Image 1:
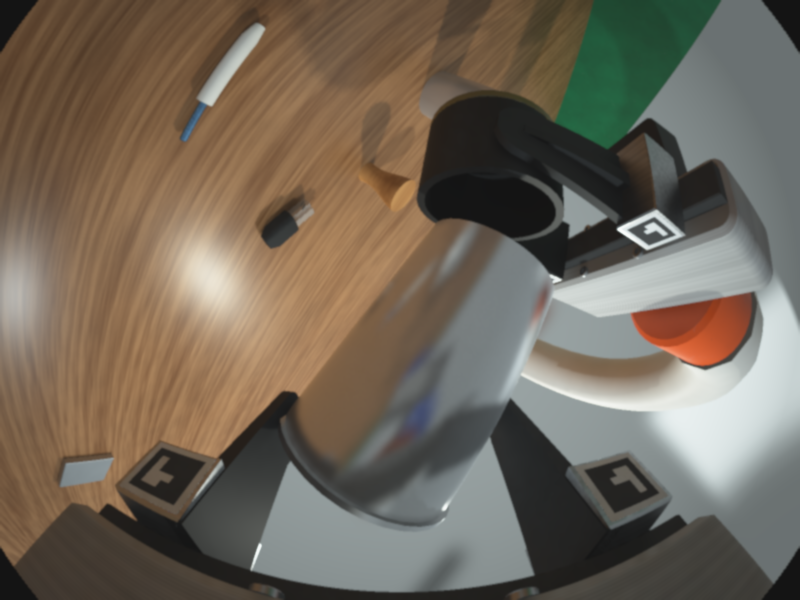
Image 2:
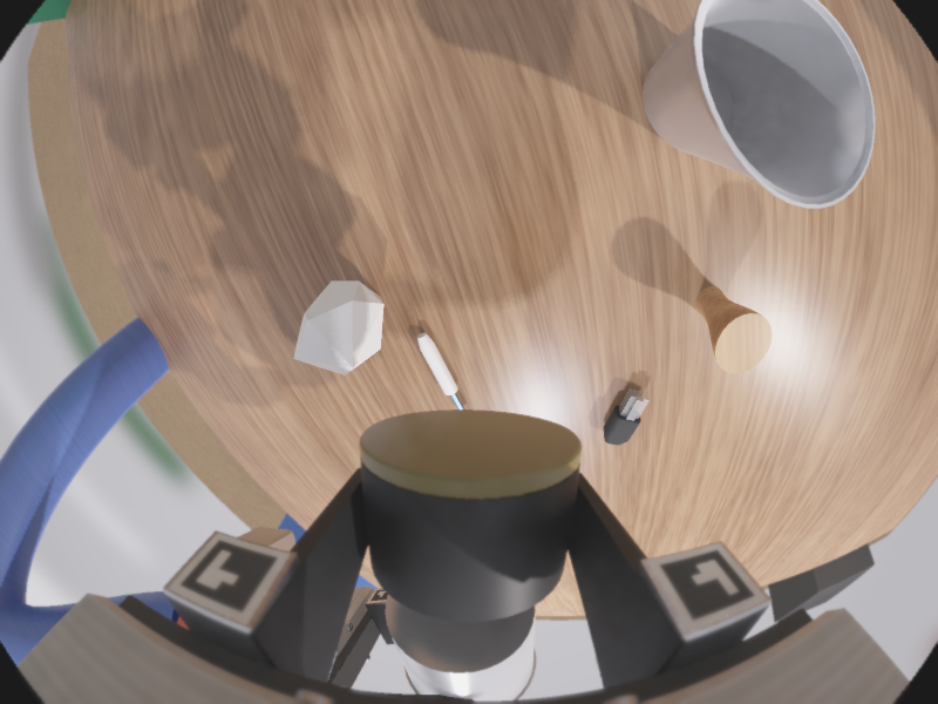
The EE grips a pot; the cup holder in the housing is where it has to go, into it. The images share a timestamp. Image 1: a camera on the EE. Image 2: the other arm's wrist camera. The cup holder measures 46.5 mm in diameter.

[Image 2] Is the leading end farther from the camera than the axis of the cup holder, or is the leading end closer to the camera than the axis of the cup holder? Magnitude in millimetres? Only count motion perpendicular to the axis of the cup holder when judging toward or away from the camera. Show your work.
Image 2: leading end at [459, 605], cup holder at [467, 553]
Image 1: leading end at [491, 264], cup holder at [489, 211]
Let g be the gap along the axis, d the offset away from image 2's camera, and s the offset to the right in image 2
s ≈ -2.0 mm
In image 2 it looks 16.7 mm out along the axis: 0.8 g - 0.6 d - 0.01 s = 16.7
In image 1 it looks 2.1 mm across the axis (right is positive): -0.94 d - 0.35 s = 2.1
Solving: g = 19.7 mm, d = -1.5 mm
Final answer: 1.5 mm closer
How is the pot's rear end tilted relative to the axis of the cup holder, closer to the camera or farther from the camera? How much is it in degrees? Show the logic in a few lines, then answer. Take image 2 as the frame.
Leading end at [459, 605]
50 mm back along its center line: [467, 647]
If it were straight, that would be at [458, 686]
The difference has a component of 34.1 px farther from the camera
At about 1.85 px/mm, that's 34.1 / 1.85 = 18.4 mm
Its rear end leans asin(18.4 / 50) = 22° that way, so its leading end points closer to the camera
Final answer: 22° farther
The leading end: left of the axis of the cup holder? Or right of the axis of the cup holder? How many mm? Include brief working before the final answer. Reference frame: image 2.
Leading end at [459, 605], cup holder at [467, 553]
Gap along the axis ≈ 19.8 mm
Pushed straight in, it lands at [460, 556]
Its miss has a component of 7.6 px left
Scale that way ≈ 3.73 px/mm
Offset = 7.6 / 3.73 = 2.0 mm
Final answer: 2.0 mm left
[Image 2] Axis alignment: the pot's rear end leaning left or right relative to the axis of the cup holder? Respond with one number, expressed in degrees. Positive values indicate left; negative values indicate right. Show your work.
Leading end at [459, 605]
50 mm back along its center line: [467, 647]
If it were straight, that would be at [458, 686]
The difference has a component of 8.2 px right
At about 2.58 px/mm, that's 8.2 / 2.58 = 3.2 mm
Its rear end leans asin(3.2 / 50) = 4° that way, so its leading end points left
Final answer: -4
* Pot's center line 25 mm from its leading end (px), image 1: [452, 330]
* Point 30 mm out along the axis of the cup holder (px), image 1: [480, 295]
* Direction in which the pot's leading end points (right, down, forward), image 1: [0.54, -0.84, 0.11]
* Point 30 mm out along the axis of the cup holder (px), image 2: [465, 623]
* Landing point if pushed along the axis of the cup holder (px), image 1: [496, 210]
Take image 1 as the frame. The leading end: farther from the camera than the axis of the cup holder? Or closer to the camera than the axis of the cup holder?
Closer
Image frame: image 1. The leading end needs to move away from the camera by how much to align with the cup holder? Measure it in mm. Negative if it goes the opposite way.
1.4
